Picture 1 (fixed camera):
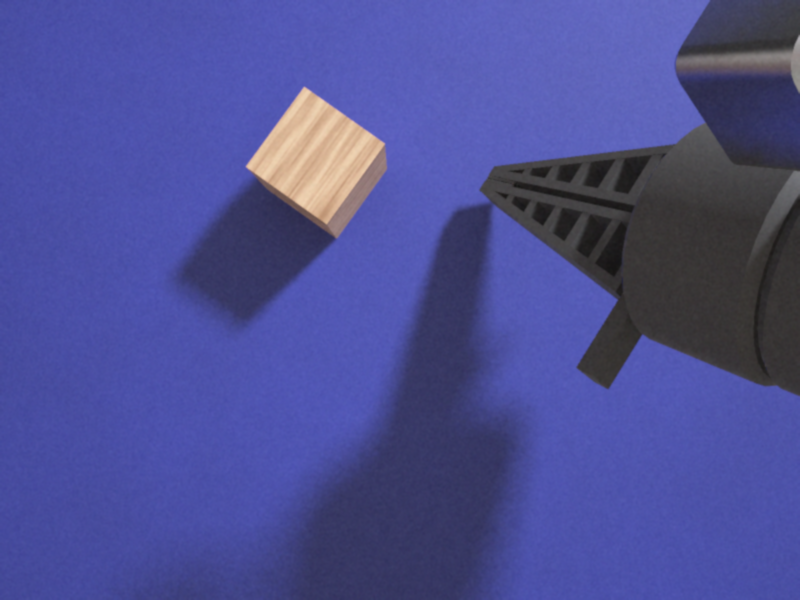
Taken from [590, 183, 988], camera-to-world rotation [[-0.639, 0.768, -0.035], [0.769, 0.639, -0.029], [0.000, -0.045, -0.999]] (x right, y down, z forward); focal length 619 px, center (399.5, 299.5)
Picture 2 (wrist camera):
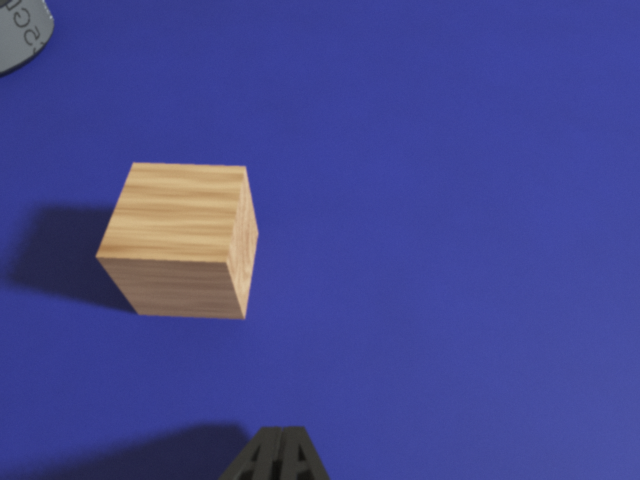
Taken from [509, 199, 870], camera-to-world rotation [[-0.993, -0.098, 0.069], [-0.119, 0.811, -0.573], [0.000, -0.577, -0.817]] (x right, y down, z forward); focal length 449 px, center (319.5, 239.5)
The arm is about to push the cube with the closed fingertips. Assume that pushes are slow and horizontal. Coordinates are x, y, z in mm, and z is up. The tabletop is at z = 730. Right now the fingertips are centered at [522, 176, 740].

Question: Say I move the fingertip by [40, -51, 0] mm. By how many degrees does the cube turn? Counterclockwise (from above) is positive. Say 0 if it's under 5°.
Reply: 0
